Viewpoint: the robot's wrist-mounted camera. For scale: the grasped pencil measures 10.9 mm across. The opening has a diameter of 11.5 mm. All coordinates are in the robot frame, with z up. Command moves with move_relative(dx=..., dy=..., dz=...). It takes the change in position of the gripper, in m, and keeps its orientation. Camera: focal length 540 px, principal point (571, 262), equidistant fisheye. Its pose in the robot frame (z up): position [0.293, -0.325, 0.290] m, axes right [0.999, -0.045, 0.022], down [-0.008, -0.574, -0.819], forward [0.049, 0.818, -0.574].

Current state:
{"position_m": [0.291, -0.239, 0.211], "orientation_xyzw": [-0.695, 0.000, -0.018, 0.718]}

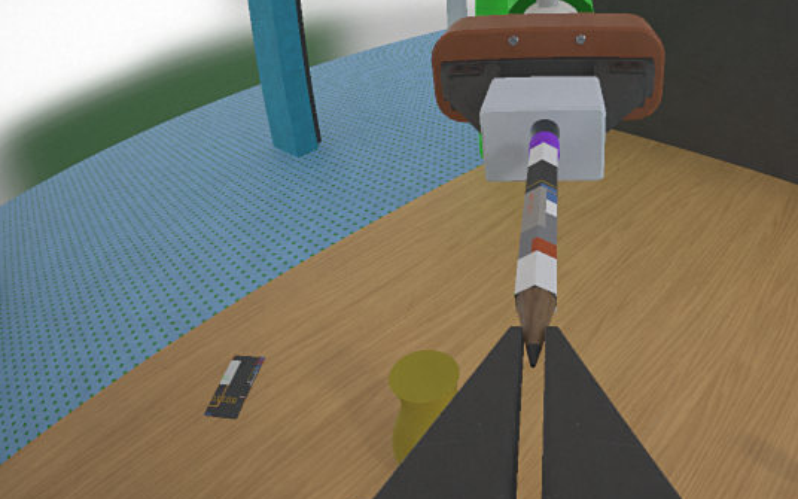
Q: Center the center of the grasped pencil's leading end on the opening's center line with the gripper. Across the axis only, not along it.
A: move_relative(dx=0.000, dy=0.000, dz=0.000)
